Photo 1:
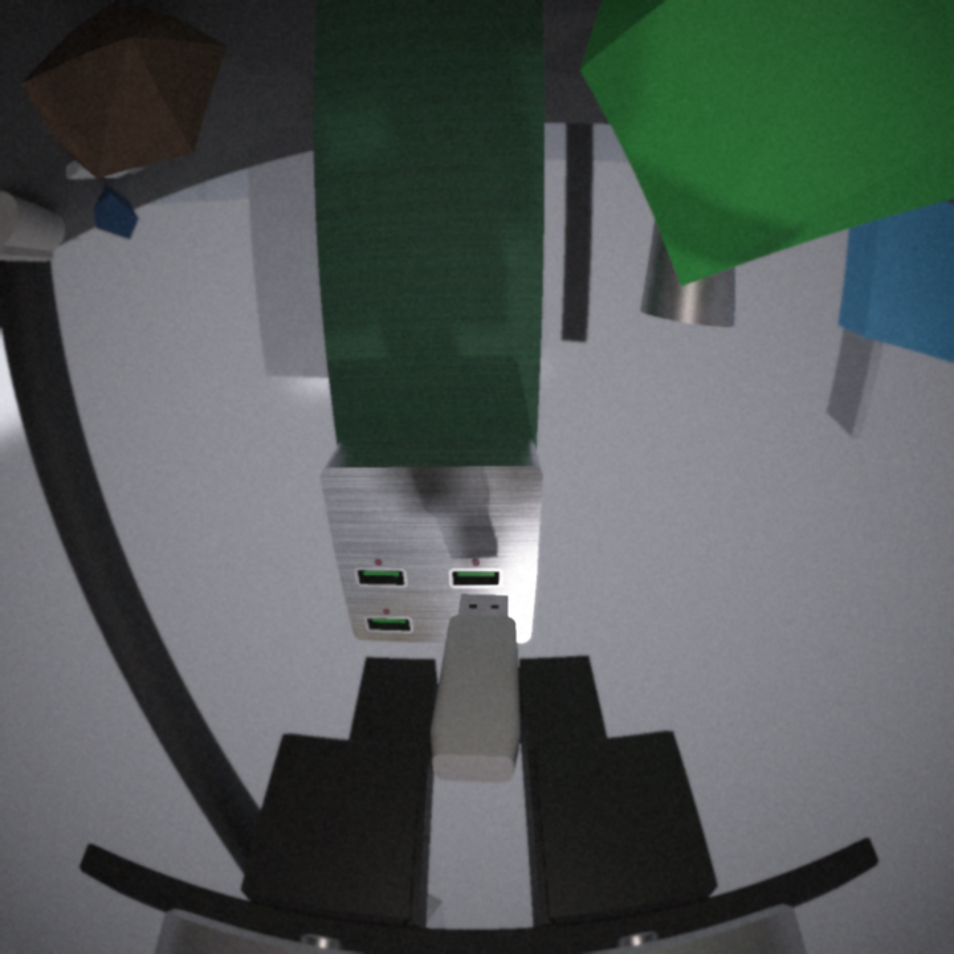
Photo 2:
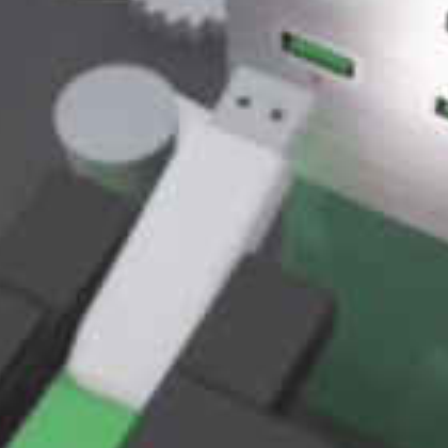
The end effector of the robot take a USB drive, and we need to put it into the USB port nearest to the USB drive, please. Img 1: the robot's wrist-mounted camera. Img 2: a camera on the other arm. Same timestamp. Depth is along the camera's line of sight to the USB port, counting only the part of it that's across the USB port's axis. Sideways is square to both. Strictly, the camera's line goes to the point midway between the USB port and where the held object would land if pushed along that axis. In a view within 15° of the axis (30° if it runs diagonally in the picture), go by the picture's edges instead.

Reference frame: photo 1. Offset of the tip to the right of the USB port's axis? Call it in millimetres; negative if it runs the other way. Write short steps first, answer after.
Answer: Tip at (484, 601), USB port at (476, 578)
Gap along the axis ≈ 8.4 mm
Pushed straight in, it lands at (484, 579)
Its miss has a component of 8.0 px right
Scale that way ≈ 3.76 px/mm
Offset = 8.0 / 3.76 = 2.1 mm
Answer: 2.1
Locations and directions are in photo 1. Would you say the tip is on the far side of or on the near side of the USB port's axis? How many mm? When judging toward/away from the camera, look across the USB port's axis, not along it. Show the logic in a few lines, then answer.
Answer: Photo 1: tip at (484, 601), USB port at (476, 578)
Photo 2: tip at (278, 85), USB port at (317, 54)
Let g be the gap along the axis, d the offset away from photo 1's camera, and s the offset to the right in photo 1
s ≈ 2.1 mm
In photo 1 it looks 5.8 mm out along the axis: 0.64 g + 0.76 d - 0.01 s = 5.8
In photo 2 it looks 7.0 mm out along the axis: 0.81 g - 0.54 d + 0.21 s = 7.0
Solving: g = 8.5 mm, d = 0.5 mm
Answer: Far side, 0.5 mm
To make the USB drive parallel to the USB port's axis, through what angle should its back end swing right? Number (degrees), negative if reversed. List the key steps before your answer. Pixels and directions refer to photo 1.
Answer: Tip at (484, 601)
50 mm back along its center line: (473, 761)
If it were straight, that would be at (489, 782)
The difference has a component of 14.9 px left
At about 5.76 px/mm, that's 14.9 / 5.76 = 2.6 mm
Its back end leans asin(2.6 / 50) = 3° that way, so its tip points right
Answer: 3
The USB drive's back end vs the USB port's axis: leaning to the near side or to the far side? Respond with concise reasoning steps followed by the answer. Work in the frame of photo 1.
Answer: Tip at (484, 601)
50 mm back along its center line: (473, 761)
If it were straight, that would be at (489, 782)
The difference has a component of 18.2 px to the near side
At about 2.4 px/mm, that's 18.2 / 2.4 = 7.6 mm
Its back end leans asin(7.6 / 50) = 9° that way, so its tip points to the far side
Answer: Near side
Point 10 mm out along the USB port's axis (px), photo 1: (476, 603)
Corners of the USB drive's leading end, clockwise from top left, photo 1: (460, 593), (508, 594), (508, 608), (461, 607)
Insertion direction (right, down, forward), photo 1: [-0.01, -0.47, 0.88]
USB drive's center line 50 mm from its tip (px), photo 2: (120, 381)
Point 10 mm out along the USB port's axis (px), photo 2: (285, 100)
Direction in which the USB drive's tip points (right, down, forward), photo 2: [0.39, -0.85, 0.36]
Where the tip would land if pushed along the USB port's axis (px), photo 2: (304, 47)
